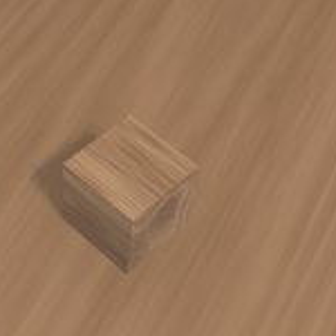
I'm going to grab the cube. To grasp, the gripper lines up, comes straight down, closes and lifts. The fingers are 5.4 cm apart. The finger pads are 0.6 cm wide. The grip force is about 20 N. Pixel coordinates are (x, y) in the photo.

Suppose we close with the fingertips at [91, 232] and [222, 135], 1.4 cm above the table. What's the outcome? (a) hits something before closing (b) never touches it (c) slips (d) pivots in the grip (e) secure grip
e
